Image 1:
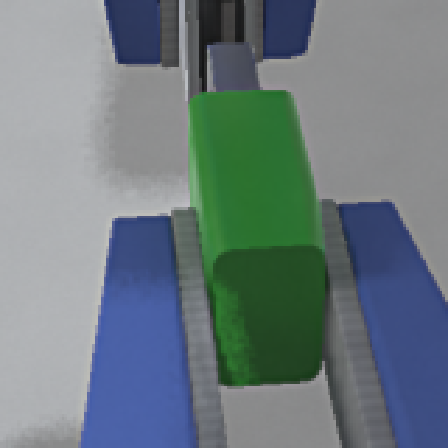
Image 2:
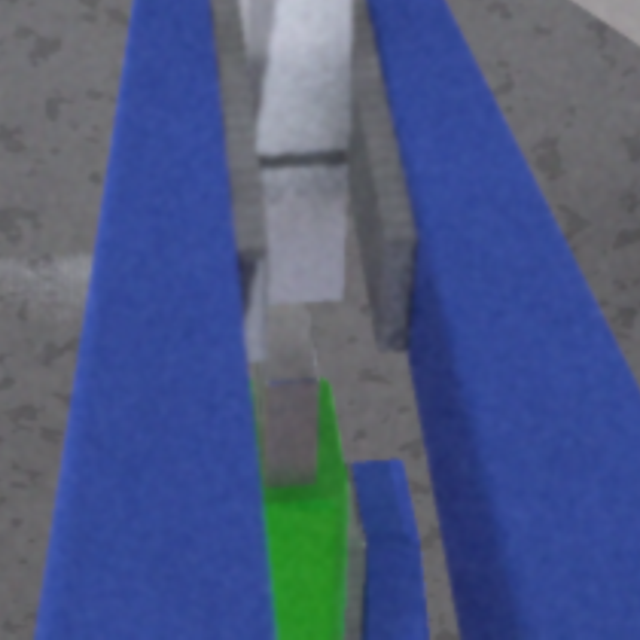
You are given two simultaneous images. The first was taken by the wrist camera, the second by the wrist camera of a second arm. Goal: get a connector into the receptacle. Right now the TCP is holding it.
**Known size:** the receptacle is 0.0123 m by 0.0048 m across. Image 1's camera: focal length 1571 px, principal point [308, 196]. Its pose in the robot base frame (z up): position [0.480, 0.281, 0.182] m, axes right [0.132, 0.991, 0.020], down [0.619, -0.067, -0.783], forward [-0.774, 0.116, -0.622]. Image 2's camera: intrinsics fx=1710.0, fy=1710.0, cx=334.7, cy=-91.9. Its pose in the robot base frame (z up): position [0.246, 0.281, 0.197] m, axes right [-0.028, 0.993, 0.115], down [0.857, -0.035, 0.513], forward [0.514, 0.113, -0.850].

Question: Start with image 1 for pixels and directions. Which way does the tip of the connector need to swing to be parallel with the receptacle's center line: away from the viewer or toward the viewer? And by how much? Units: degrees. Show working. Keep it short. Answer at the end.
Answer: If it were straight, the connector would be seen about 32° from end-on
It's seen about 32° from end-on
Its tail end leans 32 - 32 = 0°
Final answer: 0°
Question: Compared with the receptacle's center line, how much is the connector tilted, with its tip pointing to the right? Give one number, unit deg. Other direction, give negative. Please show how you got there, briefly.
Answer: Tip at [229, 94]
30 mm back along its center line: [262, 278]
If it were straight, that would be at [262, 279]
The difference has a component of 0.5 px to the left
At about 11.82 px/mm, that's 0.5 / 11.82 = 0.0 mm
Its tail end leans asin(0.0 / 30) = 0° that way
Final answer: 0
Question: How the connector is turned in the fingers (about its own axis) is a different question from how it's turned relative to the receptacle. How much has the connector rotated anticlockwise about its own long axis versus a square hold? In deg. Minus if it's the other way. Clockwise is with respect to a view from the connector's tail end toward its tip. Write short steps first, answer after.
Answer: Across its tip, its midline runs from [207, 95] to [252, 93]
Square in the fingers, that would run from [207, 95] to [252, 93]
So it's rolled about 0°
Final answer: 0
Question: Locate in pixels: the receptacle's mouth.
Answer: [221, 46]
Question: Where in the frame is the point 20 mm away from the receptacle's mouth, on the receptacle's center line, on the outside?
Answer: [240, 152]
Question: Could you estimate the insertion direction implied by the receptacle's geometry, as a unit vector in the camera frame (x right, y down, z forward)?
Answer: [-0.13, -0.57, 0.81]
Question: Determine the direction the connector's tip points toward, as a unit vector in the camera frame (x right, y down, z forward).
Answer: [-0.13, -0.57, 0.81]
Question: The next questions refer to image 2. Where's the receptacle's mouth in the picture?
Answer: [286, 241]
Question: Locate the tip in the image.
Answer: [285, 331]
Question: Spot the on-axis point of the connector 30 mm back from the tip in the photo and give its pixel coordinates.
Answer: [282, 581]
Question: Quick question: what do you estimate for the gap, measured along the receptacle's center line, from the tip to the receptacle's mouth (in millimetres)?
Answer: 9.6 mm
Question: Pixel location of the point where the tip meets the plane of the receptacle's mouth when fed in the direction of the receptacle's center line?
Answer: [286, 241]
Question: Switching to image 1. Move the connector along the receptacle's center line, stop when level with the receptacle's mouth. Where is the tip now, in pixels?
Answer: [221, 46]
